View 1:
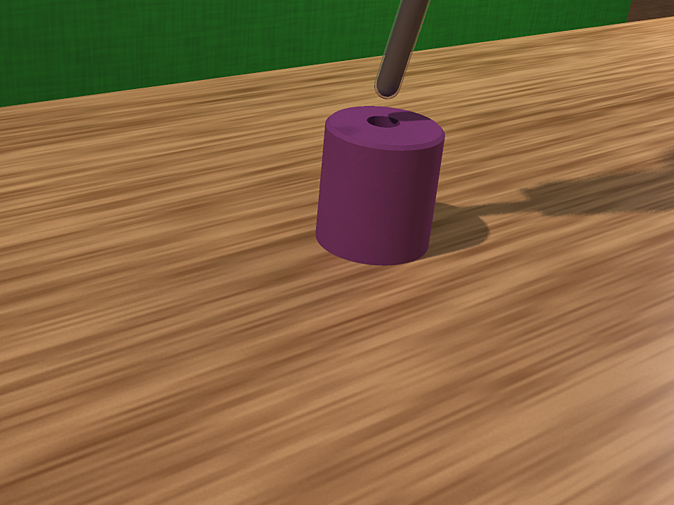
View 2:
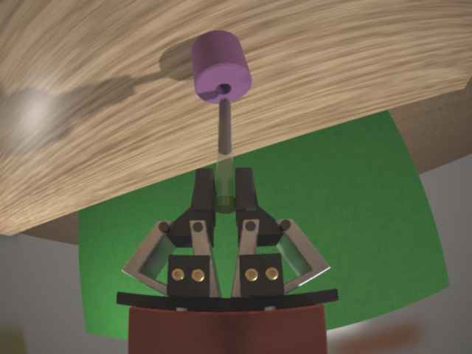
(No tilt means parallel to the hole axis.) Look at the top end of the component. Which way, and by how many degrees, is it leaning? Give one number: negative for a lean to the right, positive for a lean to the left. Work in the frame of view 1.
-11°
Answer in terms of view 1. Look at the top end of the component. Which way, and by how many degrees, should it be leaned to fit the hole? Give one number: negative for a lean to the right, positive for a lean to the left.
+11°
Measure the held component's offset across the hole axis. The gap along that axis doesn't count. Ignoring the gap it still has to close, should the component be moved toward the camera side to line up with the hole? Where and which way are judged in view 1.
Yes
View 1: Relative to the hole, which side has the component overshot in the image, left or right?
Left
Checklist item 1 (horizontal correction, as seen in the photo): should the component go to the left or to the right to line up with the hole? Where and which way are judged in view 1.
Right
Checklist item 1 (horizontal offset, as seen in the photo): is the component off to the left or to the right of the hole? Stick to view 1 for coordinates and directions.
Left
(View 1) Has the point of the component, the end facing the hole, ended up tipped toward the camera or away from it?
Away from it
